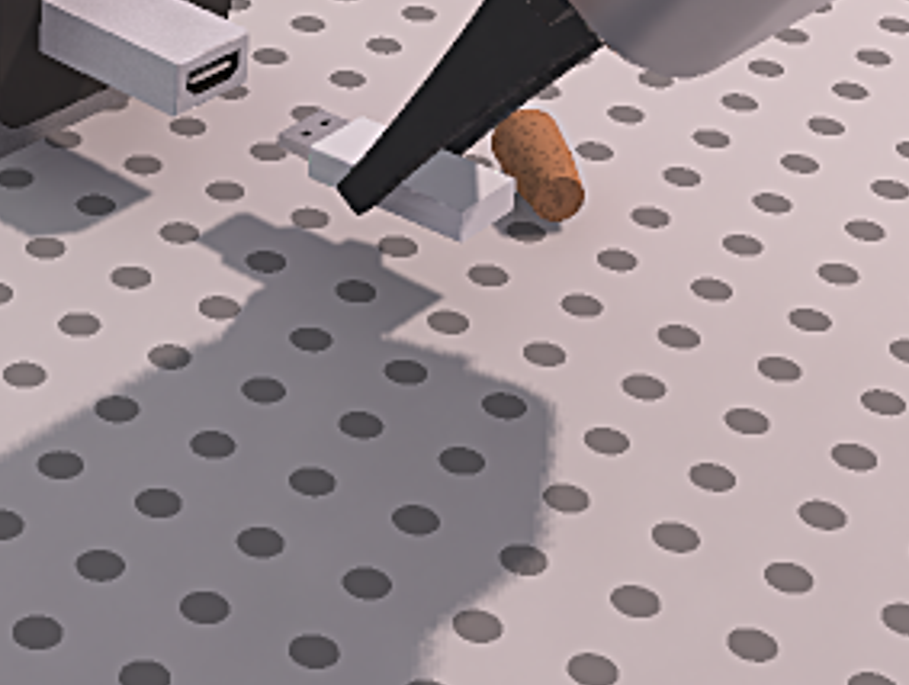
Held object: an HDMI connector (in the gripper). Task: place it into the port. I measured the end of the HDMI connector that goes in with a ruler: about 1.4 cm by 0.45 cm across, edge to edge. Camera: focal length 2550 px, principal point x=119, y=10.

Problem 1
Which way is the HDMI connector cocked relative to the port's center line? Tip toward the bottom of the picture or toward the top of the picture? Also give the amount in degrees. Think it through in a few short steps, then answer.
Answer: Tip at x=298, y=131
30 mm back along its center line: x=422, y=182
If it were straight, that would be at x=417, y=188
The difference has a component of 7.0 px toward the top of the picture
At about 5.24 px/mm, that's 7.0 / 5.24 = 1.3 mm
Its back end leans asin(1.3 / 30) = 2° that way, so its tip points toward the bottom of the picture
Answer: down, 2 degrees
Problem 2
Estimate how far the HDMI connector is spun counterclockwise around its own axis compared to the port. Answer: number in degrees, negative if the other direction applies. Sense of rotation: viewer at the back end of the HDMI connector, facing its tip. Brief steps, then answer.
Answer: Across its tip, its midline runs from x=297, y=141 to x=298, y=121
Matched to the port, that would run from x=297, y=141 to x=298, y=121
So it's rolled about 0°
Answer: 0
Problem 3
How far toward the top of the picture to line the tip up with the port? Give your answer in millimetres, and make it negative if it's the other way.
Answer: 3.0
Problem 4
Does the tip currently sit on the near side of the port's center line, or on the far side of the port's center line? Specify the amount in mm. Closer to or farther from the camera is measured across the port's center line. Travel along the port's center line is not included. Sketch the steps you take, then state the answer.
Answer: Tip at x=298, y=131, port at x=213, y=73
Gap along the axis ≈ 15.3 mm
Pushed straight in, it lands at x=240, y=103
Its miss has a component of 37.3 px to the far side
Scale that way ≈ 2.86 px/mm
Offset = 37.3 / 2.86 = 13.0 mm
Answer: far side, 13.0 mm
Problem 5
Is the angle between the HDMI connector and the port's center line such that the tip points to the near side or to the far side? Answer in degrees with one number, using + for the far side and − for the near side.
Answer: -1
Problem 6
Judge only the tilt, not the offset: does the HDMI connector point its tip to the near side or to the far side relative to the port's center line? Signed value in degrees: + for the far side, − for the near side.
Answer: -1
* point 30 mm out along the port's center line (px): x=329, y=129
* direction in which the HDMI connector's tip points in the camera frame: [-0.75, -0.30, 0.59]
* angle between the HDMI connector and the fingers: 54 degrees
